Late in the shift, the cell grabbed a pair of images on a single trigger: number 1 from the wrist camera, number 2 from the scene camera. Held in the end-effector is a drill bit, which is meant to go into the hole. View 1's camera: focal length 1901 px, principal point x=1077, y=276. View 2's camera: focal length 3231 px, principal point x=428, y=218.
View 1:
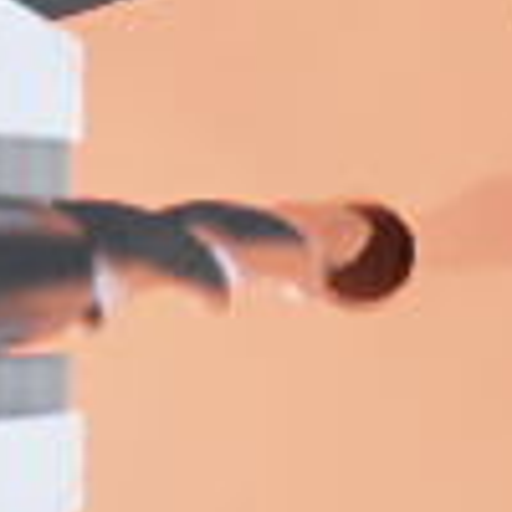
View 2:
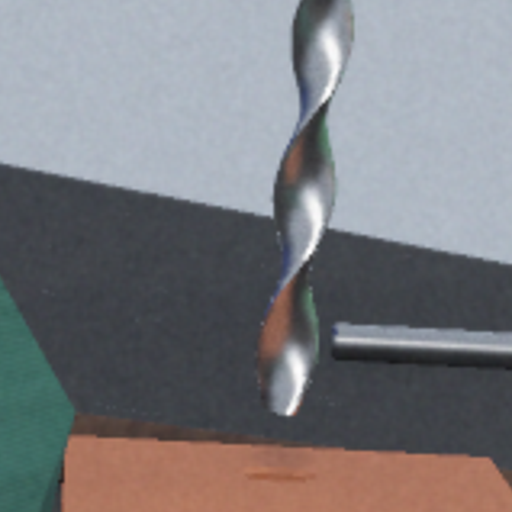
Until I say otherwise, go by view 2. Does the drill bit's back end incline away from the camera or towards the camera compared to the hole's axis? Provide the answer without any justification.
Away

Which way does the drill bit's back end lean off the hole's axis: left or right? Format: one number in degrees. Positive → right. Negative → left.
3

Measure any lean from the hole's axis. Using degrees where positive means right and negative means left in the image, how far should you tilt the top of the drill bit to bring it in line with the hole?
-3°

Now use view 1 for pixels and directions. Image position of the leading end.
x=327, y=250

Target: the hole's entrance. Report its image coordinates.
x=361, y=251

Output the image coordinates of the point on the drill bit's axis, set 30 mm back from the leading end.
x=100, y=266

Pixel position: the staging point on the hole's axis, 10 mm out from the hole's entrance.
x=298, y=249

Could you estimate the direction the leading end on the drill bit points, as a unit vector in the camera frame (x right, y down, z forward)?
[-0.09, -0.04, 1.00]

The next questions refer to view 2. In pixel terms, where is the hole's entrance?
x=276, y=473

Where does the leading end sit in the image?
x=279, y=410

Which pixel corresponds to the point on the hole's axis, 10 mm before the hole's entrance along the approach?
x=283, y=358

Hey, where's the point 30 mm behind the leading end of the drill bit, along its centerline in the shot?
x=319, y=62

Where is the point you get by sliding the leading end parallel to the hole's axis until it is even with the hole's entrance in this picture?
x=275, y=473

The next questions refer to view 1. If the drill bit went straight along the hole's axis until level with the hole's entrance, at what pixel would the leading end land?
x=361, y=251

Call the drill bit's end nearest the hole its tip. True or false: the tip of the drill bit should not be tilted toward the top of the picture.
True
